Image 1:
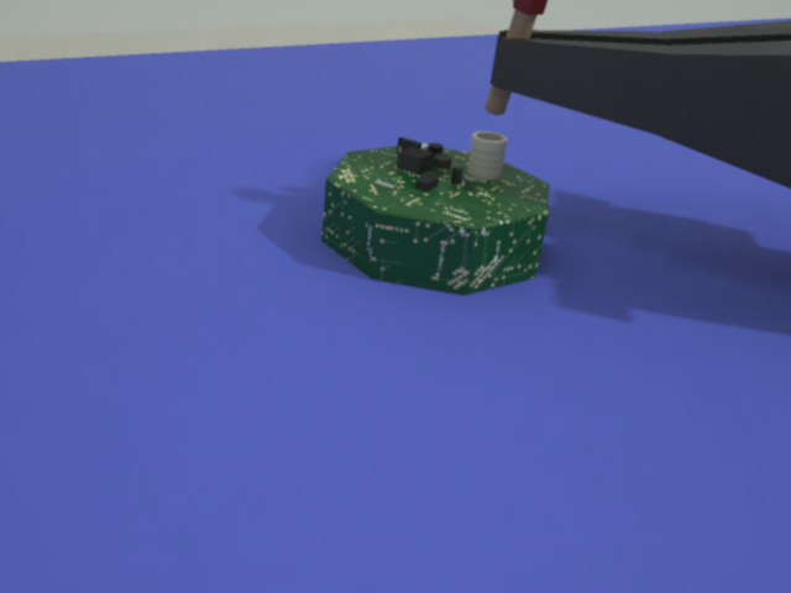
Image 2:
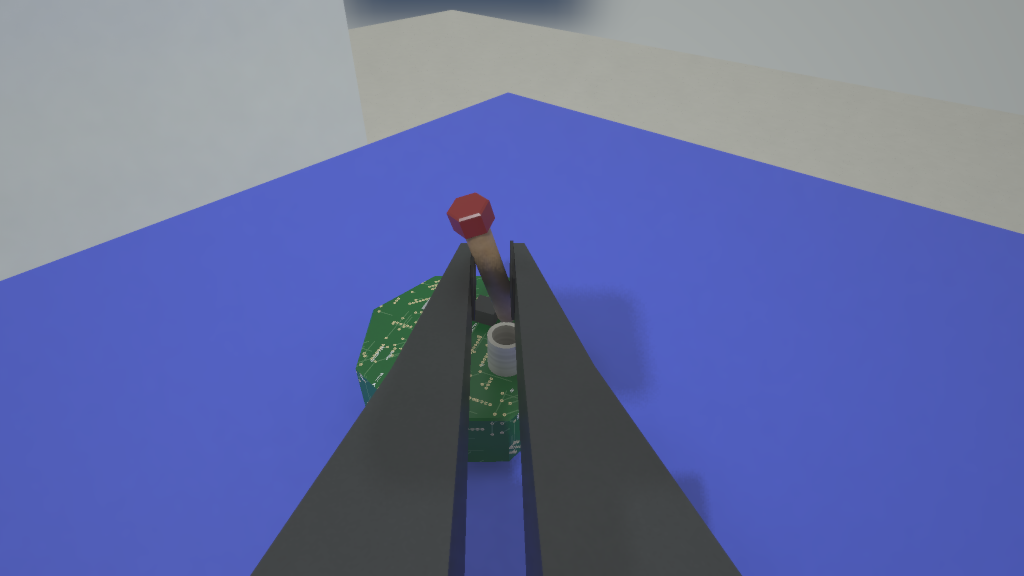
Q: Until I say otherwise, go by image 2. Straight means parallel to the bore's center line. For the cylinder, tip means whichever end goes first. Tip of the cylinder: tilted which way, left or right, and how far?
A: 14° to the right
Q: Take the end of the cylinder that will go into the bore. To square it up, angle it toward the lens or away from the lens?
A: Toward the lens
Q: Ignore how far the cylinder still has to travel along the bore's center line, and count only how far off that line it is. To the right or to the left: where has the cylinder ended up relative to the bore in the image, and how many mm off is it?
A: To the right, 0.8 mm
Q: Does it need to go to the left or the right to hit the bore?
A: left
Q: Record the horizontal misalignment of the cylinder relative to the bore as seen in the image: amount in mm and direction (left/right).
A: 0.8 mm right
